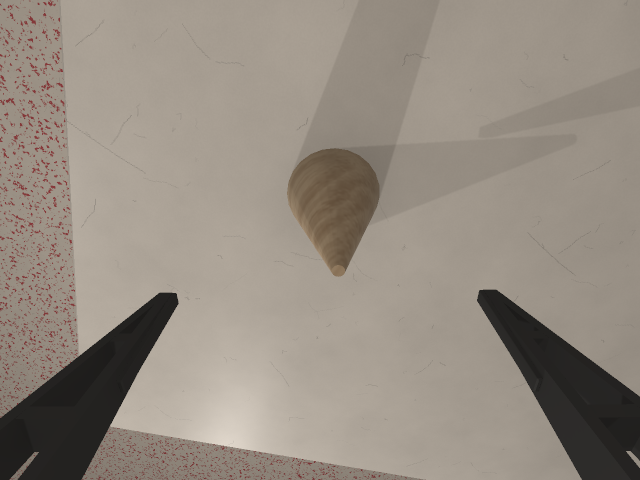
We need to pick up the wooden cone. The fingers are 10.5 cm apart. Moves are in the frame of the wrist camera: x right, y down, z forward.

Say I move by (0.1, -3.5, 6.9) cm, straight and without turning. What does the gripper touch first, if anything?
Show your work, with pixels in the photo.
Path of the gripper's tip: (326, 296) to (325, 212)
Height above the table: 10.1 cm to 2.4 cm
Nothing is in the way.
Answer: Nothing

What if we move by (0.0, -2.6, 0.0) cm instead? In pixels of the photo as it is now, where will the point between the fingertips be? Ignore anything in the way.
(326, 221)

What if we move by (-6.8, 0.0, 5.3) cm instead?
(186, 280)

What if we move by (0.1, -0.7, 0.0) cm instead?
(328, 275)

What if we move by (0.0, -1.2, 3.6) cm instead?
(325, 257)

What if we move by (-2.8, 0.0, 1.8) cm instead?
(255, 289)

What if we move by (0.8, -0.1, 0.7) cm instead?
(348, 291)
